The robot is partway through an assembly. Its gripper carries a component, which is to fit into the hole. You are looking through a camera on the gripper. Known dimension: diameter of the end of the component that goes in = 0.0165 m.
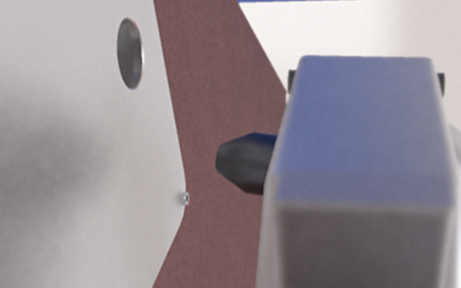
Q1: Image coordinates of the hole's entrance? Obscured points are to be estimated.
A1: (131,54)
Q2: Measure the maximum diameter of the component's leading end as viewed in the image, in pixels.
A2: 30 px
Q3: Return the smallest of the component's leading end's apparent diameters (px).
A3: 10 px
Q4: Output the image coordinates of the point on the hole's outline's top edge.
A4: (129,18)
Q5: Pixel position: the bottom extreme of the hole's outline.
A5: (132,89)
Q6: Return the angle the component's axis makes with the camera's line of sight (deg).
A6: 71°
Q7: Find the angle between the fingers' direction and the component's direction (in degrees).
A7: 81°
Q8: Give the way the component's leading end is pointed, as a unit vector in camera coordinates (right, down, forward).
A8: [-0.97, -0.14, 0.18]
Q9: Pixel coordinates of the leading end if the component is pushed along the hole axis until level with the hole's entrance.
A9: (155,158)
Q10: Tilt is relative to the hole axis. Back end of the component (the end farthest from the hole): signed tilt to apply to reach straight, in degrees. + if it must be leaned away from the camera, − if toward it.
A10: 6°
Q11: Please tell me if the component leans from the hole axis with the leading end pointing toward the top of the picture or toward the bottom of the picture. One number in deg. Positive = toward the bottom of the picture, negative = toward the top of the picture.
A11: -8
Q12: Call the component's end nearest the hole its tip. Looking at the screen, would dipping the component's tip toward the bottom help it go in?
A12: Yes
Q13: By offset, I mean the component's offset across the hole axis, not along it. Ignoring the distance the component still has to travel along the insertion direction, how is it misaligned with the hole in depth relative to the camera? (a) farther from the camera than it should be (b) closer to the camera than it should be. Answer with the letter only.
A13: a
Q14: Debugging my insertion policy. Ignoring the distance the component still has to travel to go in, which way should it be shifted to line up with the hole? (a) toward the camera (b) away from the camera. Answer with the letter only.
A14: a
